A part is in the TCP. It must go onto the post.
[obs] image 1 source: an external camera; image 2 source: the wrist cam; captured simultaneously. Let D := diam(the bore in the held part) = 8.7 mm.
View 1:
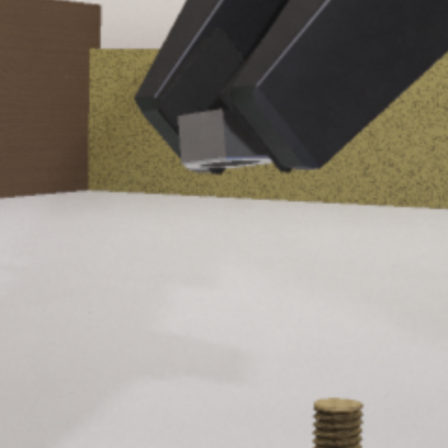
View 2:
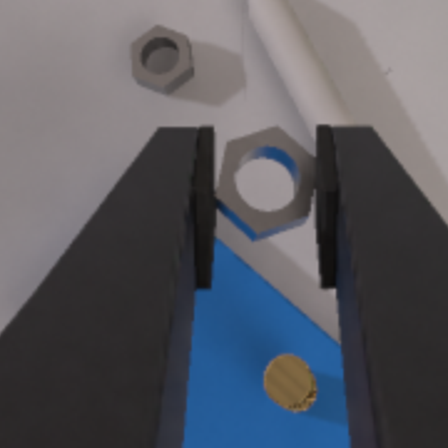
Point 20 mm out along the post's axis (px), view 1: [342, 272]
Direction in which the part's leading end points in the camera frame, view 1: [0.07, 1.00, 0.01]
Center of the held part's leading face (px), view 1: [230, 163]
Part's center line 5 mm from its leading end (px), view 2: [266, 181]
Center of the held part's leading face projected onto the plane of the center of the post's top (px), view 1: [224, 420]
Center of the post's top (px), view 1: [338, 402]
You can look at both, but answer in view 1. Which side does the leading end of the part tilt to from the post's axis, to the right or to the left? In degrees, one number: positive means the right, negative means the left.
+6
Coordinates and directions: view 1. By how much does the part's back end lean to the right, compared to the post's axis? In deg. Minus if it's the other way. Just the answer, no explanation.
-6
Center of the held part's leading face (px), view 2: [263, 189]
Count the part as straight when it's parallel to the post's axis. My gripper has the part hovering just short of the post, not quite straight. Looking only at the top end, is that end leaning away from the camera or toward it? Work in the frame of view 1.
Away from the camera.
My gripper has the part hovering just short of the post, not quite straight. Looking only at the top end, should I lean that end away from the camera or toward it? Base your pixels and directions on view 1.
Toward the camera.
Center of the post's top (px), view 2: [287, 380]
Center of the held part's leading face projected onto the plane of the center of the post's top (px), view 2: [279, 236]
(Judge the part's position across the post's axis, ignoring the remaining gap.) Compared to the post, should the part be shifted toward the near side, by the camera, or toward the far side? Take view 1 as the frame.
Toward the far side, 15.3 mm.
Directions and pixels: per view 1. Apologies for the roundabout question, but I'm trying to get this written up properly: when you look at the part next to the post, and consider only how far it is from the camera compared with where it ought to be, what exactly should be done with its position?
Move it farther from the camera
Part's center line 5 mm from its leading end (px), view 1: [227, 128]
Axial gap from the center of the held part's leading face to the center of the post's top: 36.6 mm
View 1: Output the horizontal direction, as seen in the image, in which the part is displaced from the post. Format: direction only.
left
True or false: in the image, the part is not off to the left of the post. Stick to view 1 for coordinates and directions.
False
